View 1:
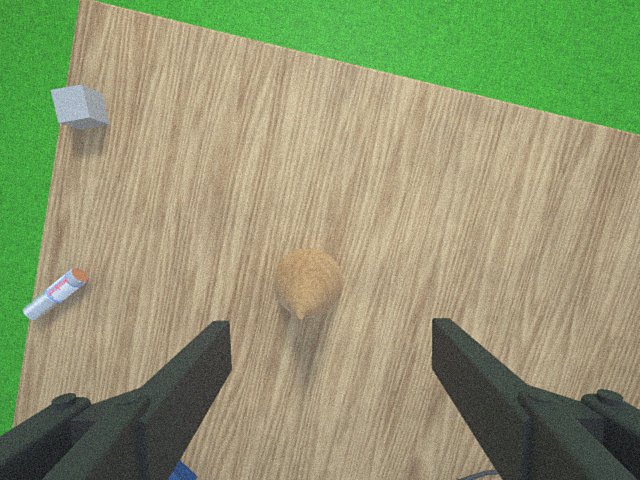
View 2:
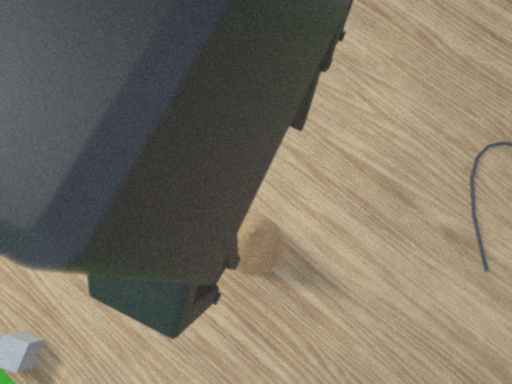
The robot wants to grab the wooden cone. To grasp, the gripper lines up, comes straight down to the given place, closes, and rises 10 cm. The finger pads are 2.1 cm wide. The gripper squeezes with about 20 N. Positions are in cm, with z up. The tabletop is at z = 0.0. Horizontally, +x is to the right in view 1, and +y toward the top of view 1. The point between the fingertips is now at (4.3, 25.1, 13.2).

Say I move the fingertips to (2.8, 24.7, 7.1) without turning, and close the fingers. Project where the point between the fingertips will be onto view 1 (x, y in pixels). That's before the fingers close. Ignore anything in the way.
(304, 308)

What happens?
It's held firmly, and lifts cleanly.

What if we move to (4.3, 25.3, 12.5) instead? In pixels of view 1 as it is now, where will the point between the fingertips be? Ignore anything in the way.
(330, 333)

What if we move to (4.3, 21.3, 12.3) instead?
(330, 419)

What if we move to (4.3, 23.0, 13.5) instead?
(330, 396)

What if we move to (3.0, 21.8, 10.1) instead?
(304, 382)

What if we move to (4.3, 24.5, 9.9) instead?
(330, 329)

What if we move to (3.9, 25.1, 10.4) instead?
(322, 321)

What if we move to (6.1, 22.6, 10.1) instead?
(367, 367)

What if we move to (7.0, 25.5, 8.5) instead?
(380, 301)
